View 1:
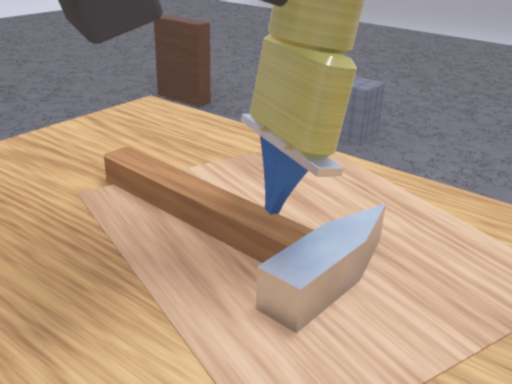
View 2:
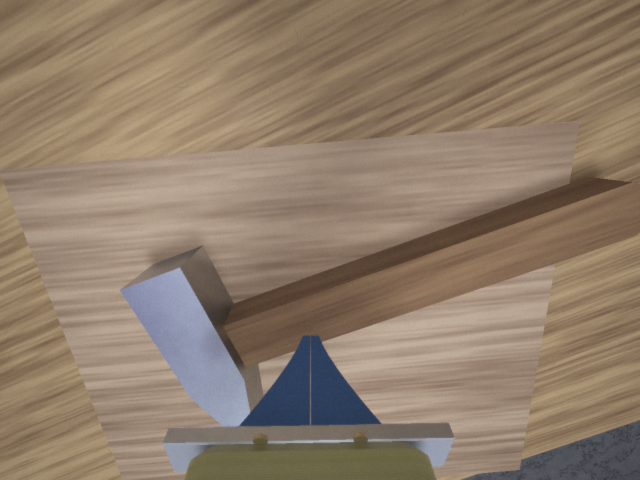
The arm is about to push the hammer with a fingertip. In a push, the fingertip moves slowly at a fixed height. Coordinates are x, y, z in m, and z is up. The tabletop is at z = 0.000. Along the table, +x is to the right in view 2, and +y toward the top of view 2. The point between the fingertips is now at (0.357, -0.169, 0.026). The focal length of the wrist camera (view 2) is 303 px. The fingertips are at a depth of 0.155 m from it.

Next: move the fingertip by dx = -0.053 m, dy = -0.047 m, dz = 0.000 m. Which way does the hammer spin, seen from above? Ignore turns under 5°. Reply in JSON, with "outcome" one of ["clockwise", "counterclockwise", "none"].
{"outcome": "clockwise"}
